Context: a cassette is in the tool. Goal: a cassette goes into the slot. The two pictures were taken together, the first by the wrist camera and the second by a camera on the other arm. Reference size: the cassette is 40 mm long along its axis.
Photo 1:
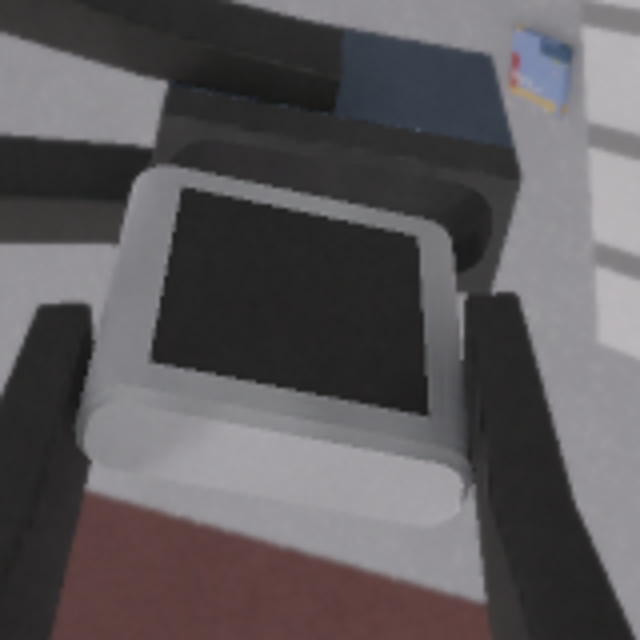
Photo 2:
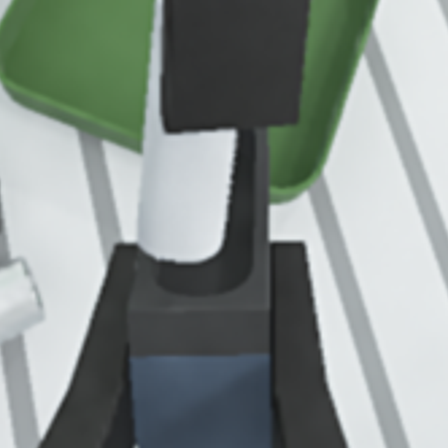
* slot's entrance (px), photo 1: [328, 209]
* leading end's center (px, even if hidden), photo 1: [291, 222]
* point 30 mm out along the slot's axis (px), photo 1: [327, 343]
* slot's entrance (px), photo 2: [209, 193]
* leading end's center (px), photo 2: [193, 172]
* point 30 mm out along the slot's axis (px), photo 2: [203, 39]
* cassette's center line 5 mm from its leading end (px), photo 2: [196, 146]
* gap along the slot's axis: 8 mm
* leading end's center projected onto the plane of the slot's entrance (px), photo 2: [194, 215]
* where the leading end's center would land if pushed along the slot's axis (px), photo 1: [293, 190]
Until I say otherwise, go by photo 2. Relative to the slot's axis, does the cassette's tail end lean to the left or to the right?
right
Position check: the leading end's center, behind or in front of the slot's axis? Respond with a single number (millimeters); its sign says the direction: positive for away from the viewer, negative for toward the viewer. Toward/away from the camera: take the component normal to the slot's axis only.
-5
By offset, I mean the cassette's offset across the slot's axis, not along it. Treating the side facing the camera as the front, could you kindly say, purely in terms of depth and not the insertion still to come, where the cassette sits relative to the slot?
In front of it
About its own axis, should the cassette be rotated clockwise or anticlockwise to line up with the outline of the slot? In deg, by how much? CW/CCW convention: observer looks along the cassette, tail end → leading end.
3 degrees anticlockwise
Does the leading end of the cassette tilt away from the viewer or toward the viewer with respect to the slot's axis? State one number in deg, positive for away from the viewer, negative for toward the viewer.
0
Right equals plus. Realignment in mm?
3 mm
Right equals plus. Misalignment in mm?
-3 mm
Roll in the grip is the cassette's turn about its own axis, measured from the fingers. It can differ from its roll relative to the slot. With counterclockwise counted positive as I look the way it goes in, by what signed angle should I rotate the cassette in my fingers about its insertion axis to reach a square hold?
16°
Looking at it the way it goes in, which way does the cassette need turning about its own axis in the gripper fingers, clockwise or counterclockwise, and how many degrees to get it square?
16° counterclockwise
